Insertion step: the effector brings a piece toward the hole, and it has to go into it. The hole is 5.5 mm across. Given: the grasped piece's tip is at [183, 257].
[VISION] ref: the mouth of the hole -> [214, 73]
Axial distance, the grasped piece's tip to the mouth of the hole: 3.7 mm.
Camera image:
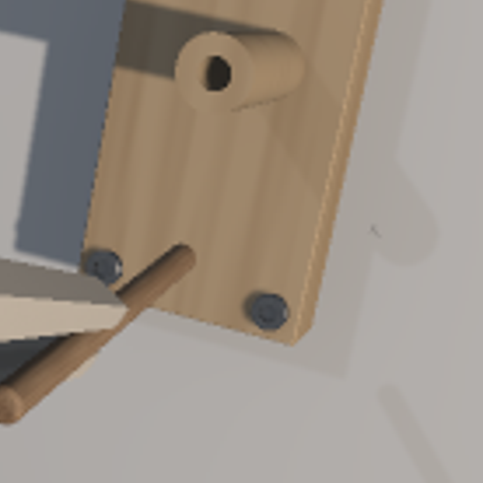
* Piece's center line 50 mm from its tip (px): [56, 361]
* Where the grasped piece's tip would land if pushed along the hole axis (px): [190, 253]
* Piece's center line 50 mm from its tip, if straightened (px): [53, 330]
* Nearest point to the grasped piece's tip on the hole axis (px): [207, 74]

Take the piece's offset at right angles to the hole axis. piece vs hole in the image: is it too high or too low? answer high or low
low

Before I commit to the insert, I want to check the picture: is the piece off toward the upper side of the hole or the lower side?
It's off toward the lower side in the picture.

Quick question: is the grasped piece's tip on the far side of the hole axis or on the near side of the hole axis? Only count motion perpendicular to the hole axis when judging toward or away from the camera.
Far side

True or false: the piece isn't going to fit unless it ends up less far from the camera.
True

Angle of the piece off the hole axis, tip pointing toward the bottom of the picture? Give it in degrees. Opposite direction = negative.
-4
